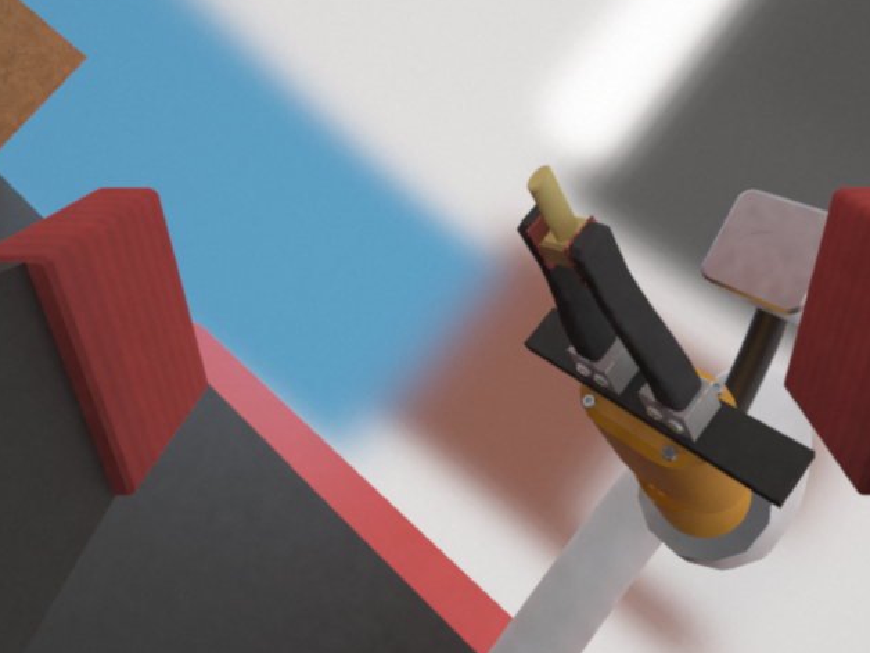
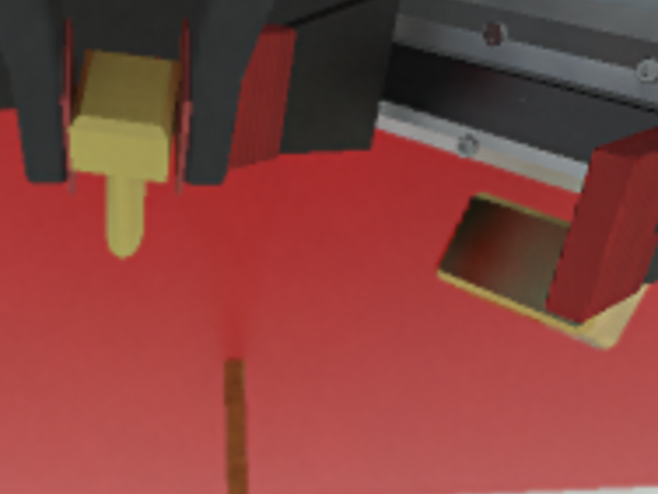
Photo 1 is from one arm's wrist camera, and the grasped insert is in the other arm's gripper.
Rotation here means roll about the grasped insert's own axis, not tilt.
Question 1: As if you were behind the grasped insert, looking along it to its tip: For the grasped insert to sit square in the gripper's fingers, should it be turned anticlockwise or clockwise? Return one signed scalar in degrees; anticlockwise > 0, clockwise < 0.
9
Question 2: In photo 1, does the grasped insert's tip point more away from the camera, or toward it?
Toward
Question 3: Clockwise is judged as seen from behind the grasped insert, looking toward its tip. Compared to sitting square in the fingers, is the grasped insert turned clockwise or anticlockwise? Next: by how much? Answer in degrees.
9° clockwise
